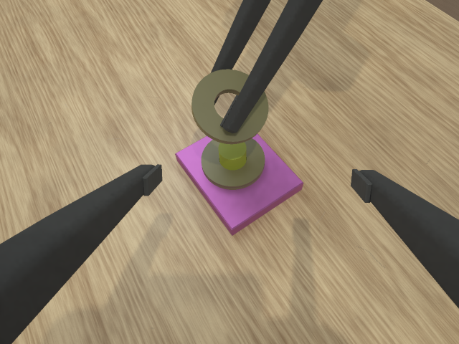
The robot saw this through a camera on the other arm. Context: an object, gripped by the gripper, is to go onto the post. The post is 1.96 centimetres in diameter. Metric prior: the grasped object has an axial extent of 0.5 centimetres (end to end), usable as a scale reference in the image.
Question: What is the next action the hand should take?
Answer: Swing the object's back end 10.5 degrees left and 18.9 degrees to the far side, pivoting on its lower end. Move the object 4 mm to the near side. Then push it straight on.
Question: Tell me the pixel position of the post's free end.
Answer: (232, 148)
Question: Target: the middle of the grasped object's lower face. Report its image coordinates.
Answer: (229, 108)
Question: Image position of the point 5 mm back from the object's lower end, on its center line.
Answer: (230, 104)
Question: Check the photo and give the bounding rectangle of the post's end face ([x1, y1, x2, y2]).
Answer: [218, 136, 246, 159]
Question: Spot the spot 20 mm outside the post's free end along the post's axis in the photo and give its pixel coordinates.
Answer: (231, 130)
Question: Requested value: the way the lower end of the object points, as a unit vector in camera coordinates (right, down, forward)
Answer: [-0.16, 0.22, 0.96]
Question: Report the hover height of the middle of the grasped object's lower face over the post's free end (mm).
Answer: 37
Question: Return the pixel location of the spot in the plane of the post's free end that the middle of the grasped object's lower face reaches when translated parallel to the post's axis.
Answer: (231, 143)
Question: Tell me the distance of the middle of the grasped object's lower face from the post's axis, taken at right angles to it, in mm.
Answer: 4
